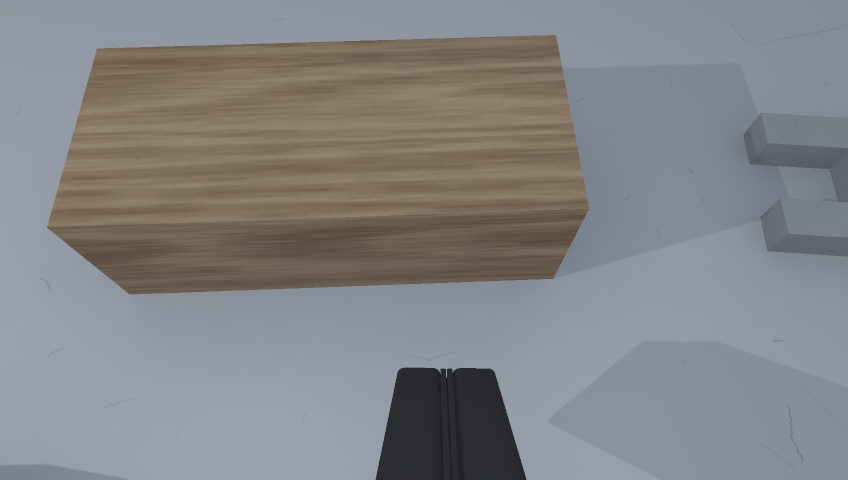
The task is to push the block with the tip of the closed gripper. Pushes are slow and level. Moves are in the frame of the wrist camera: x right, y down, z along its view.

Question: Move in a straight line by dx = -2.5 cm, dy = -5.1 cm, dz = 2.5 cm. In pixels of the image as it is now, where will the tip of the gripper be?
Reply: (335, 163)

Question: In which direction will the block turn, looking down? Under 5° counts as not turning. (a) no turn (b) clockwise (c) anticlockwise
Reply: a
